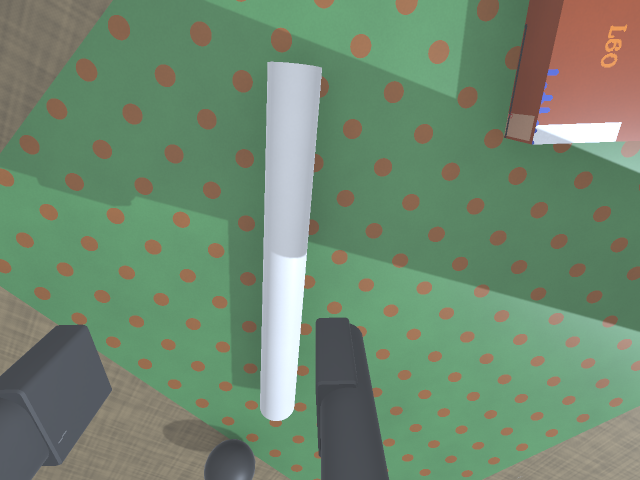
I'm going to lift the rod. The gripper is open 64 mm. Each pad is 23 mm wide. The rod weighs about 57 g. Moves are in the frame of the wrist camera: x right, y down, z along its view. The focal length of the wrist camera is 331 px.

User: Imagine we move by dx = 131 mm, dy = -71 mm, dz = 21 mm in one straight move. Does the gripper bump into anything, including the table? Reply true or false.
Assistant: false

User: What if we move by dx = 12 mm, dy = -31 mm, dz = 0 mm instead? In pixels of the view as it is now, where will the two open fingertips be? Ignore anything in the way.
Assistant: (140, 256) and (356, 250)

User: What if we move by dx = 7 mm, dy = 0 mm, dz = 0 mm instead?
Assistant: (125, 359) and (340, 353)

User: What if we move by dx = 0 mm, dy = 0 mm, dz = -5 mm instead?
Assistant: (90, 364) and (316, 358)

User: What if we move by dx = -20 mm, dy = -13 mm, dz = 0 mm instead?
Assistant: (35, 315) and (250, 309)
